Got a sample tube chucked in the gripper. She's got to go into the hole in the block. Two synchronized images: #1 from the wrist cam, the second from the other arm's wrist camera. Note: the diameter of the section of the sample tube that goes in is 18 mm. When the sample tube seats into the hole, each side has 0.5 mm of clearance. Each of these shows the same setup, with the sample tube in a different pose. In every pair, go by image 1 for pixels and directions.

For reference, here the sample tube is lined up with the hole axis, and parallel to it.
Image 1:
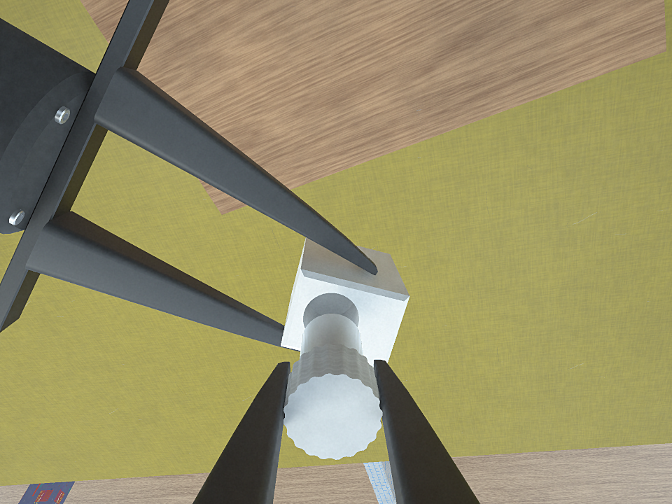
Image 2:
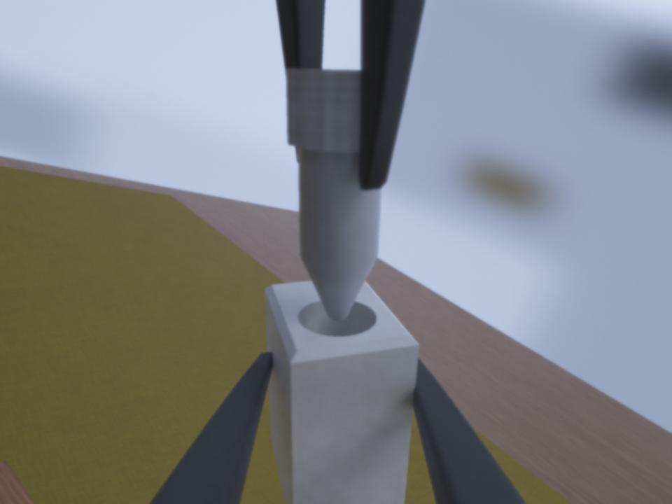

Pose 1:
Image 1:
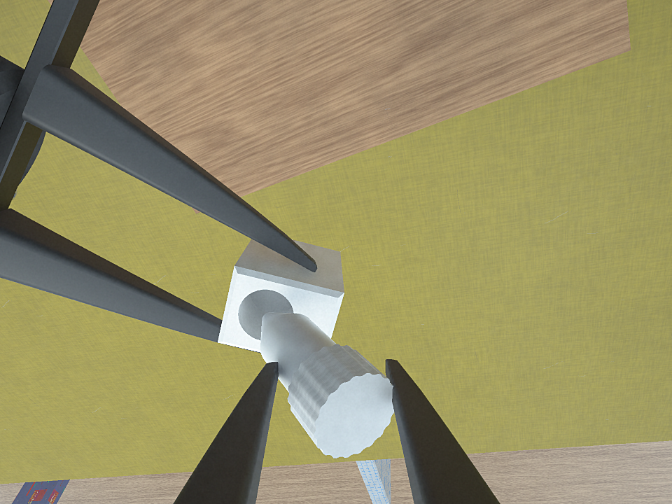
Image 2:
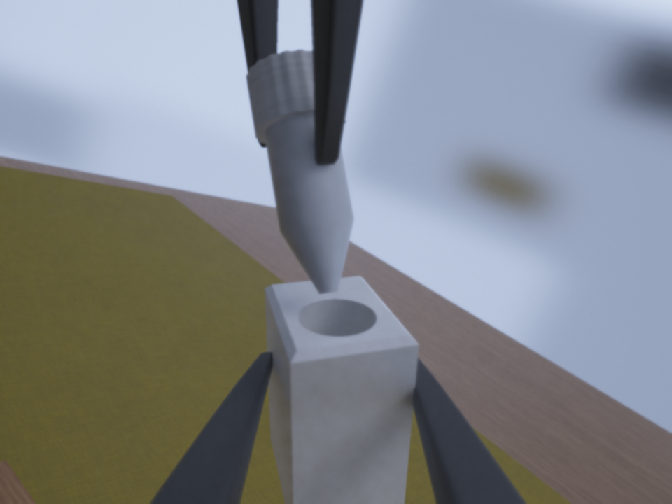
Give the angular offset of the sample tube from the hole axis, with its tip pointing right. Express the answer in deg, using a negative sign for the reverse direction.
-28

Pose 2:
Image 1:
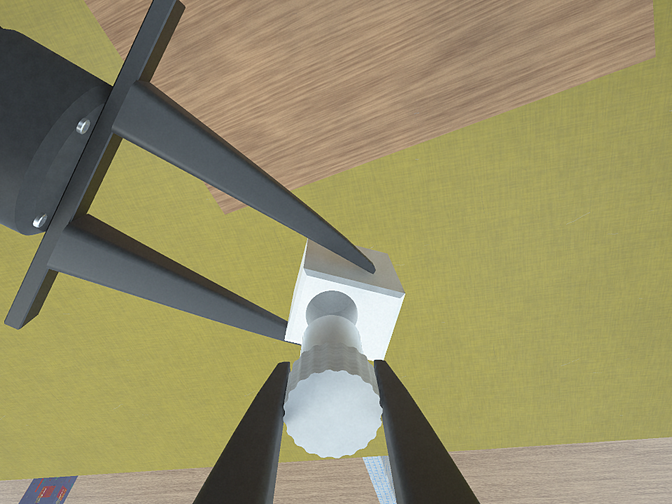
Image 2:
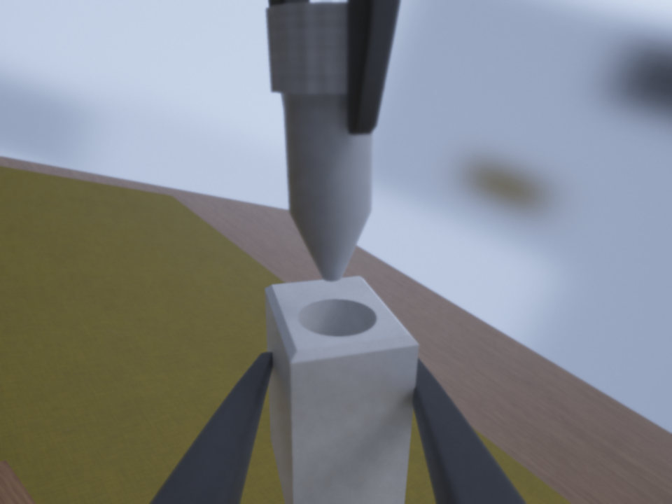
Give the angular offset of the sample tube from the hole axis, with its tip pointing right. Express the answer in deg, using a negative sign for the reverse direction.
0
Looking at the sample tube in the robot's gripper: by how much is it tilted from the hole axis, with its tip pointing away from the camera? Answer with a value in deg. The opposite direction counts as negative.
2

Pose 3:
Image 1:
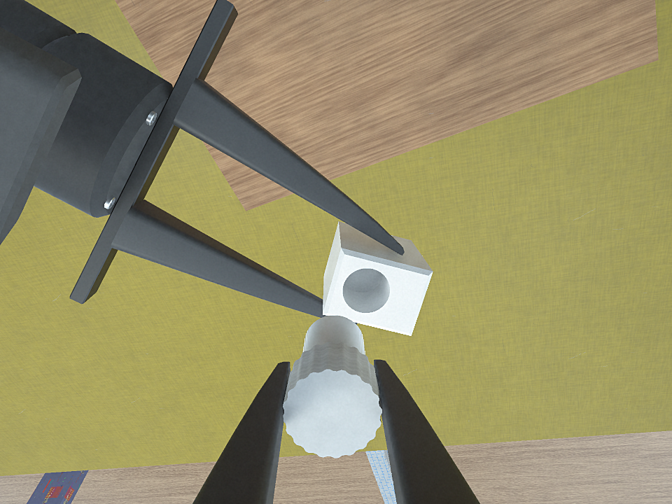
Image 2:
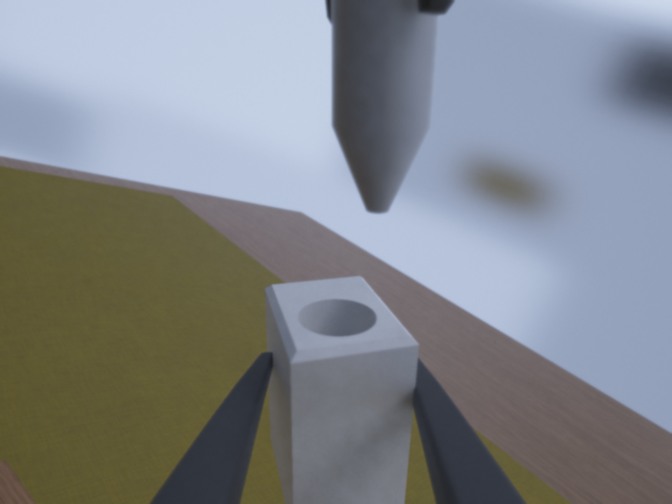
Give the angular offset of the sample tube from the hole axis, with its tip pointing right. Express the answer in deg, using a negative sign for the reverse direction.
1
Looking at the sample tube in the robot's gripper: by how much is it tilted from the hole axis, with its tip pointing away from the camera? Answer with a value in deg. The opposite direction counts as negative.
2

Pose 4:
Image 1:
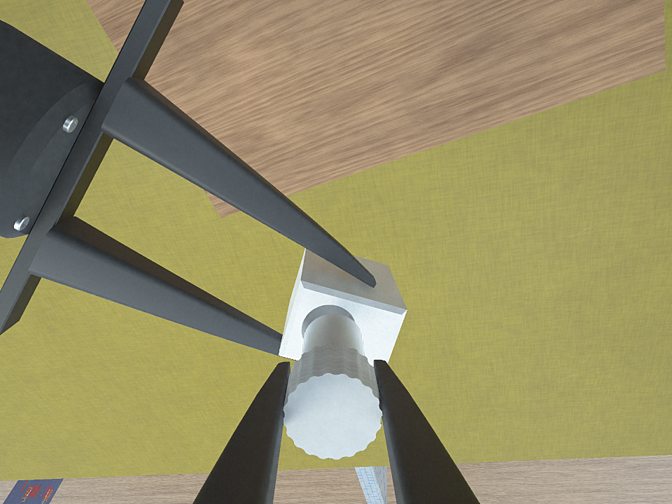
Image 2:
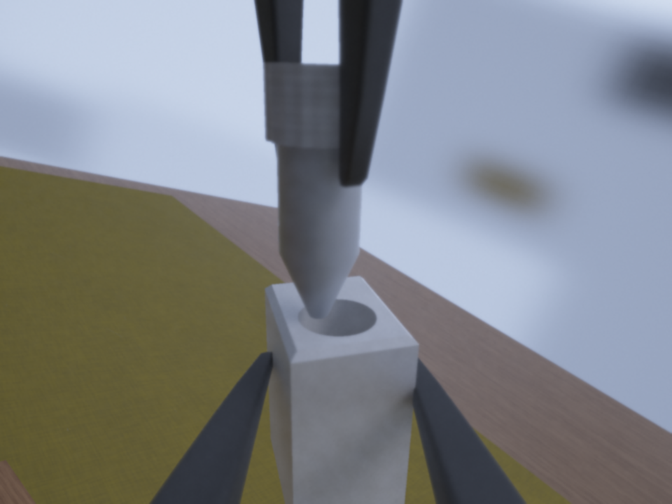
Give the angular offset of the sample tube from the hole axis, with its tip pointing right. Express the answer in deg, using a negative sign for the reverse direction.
1
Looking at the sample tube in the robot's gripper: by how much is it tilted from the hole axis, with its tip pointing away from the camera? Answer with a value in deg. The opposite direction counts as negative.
0
